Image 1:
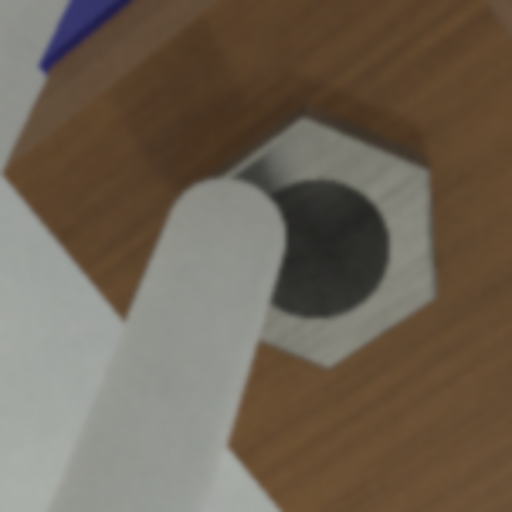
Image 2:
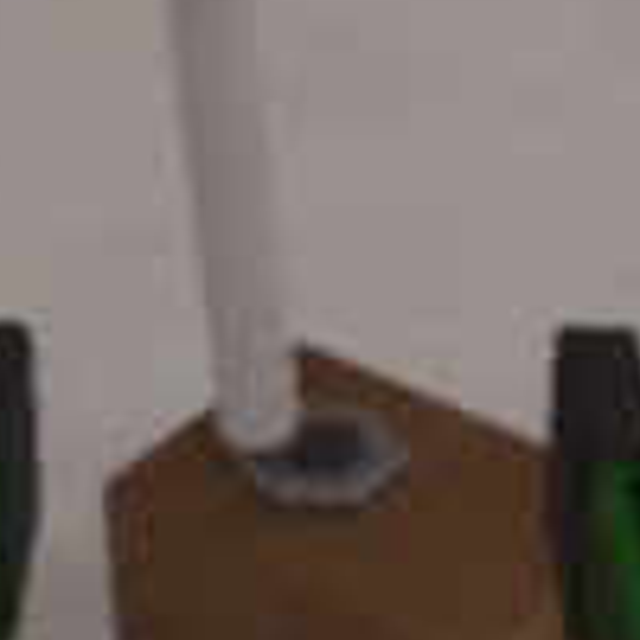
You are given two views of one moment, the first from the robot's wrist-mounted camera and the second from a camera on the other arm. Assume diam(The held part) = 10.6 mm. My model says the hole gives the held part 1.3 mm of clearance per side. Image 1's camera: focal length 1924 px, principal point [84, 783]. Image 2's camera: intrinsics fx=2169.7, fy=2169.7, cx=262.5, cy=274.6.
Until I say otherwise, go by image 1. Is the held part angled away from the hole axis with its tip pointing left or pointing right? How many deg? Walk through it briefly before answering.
Tip at [225, 236]
30 mm back along its center line: [168, 397]
If it were straight, that would be at [193, 388]
The difference has a component of 23.6 px left
At about 12.96 px/mm, that's 23.6 / 12.96 = 1.8 mm
Its back end leans asin(1.8 / 30) = 3° that way, so its tip points right
=> right, 3°

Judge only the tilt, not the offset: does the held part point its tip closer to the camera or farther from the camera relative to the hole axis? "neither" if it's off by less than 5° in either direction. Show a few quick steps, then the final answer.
If it were straight, the held part would be seen about 22° from end-on
It's seen about 25° from end-on
Its back end leans 25 - 22 = 3° farther from the camera, so its tip points closer to the camera
=> neither

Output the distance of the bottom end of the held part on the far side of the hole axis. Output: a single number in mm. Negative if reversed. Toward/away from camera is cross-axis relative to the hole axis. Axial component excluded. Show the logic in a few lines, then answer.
Image 1: tip at [225, 236], hole at [316, 250]
Image 2: tip at [258, 423], hole at [321, 446]
Let g be the gap along the axis, d the offset away from image 1's camera, and s the offset to the right in image 1
s ≈ -8.2 mm
In image 1 it looks -0.5 mm out along the axis: 0.38 g + 0.92 d + 0.05 s = -0.5
In image 2 it looks 3.3 mm out along the axis: 0.8 g - 0.59 d + 0.07 s = 3.3
Solving: g = 3.7 mm, d = -1.6 mm
=> -1.6

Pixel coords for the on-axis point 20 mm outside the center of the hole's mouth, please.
[305, 346]

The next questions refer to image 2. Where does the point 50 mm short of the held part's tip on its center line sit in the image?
[222, 101]

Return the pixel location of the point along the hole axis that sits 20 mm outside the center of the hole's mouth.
[319, 322]

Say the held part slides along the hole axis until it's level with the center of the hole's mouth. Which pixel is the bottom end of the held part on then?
[259, 445]

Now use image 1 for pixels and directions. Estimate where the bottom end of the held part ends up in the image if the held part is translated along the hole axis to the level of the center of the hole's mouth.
[229, 221]
